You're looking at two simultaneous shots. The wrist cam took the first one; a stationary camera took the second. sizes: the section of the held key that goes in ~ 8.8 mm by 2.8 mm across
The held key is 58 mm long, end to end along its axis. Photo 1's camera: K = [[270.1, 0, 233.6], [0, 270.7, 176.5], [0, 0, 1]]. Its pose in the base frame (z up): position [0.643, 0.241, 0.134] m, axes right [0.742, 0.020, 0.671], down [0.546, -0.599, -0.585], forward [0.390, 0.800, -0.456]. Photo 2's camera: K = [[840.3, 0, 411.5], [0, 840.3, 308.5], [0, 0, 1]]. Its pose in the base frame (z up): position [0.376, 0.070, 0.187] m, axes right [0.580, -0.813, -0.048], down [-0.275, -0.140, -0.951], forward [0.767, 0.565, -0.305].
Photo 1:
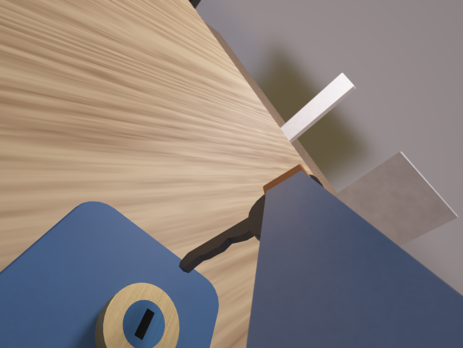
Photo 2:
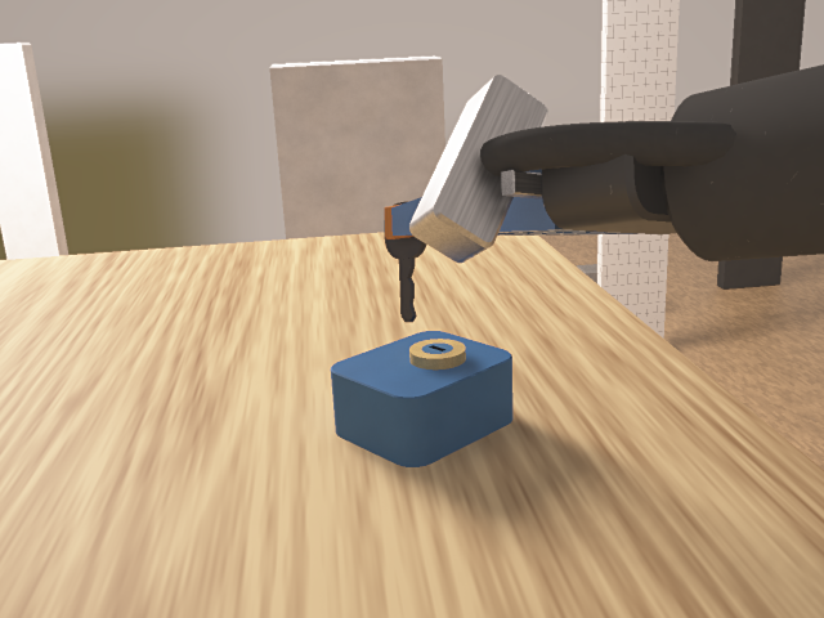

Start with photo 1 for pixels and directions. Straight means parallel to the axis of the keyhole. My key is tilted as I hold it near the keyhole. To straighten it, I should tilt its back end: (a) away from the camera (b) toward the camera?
b

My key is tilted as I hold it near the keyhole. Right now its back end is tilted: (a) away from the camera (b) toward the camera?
a

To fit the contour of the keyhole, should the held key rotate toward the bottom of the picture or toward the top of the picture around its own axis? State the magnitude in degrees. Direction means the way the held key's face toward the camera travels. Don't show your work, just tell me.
0 degrees

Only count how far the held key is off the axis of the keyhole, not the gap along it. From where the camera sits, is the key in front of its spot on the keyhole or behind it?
behind

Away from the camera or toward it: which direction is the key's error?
Away from the camera.
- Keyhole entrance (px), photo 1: x=144, y=323
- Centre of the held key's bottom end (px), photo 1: x=181, y=266
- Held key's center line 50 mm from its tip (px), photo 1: x=300, y=197
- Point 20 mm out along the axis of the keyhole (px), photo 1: x=180, y=300
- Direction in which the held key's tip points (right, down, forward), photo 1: [-0.83, 0.52, 0.20]
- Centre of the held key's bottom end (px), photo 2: x=409, y=322
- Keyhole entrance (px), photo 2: x=437, y=348
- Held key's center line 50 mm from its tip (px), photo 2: x=405, y=219
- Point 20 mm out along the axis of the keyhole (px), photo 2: x=435, y=308
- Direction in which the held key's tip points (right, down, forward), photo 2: [0.04, 1.00, 0.00]
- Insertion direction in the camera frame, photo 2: [0.05, 0.95, 0.31]
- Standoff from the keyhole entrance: 8.7 mm
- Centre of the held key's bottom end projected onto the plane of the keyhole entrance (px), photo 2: x=410, y=339
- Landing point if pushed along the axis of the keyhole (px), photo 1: x=168, y=276
